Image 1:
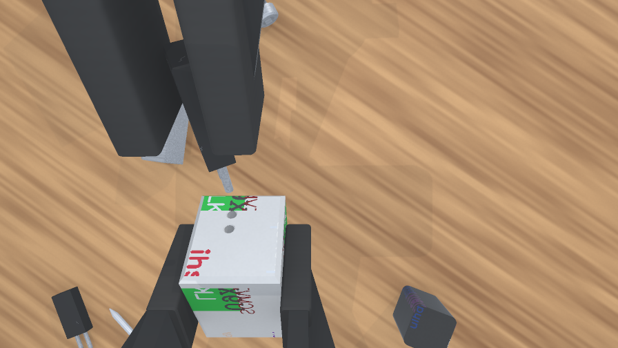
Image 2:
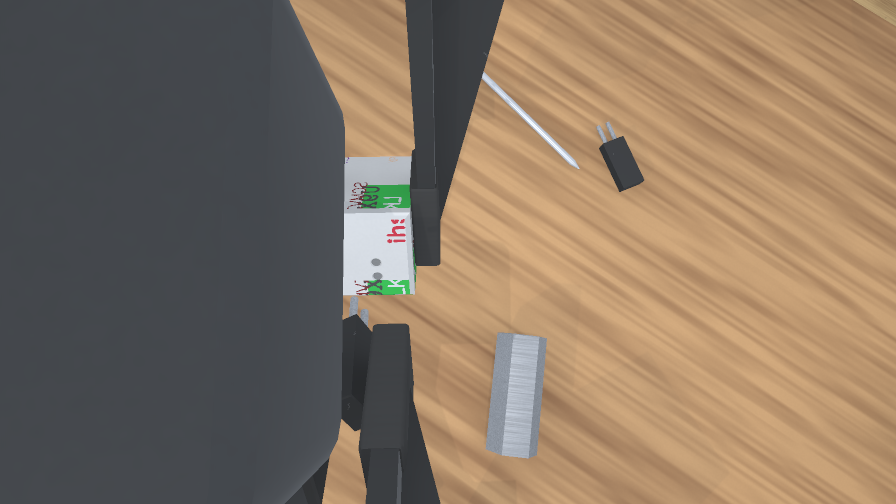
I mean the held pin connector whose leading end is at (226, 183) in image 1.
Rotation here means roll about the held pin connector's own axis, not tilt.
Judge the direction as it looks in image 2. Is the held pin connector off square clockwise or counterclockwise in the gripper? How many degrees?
counterclockwise, 25°
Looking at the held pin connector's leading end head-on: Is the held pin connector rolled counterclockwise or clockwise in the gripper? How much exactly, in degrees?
clockwise, 25°
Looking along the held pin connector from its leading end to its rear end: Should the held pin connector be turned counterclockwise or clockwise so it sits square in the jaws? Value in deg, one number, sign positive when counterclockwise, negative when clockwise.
25
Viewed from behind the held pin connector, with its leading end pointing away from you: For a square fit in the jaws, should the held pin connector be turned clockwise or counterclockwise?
clockwise
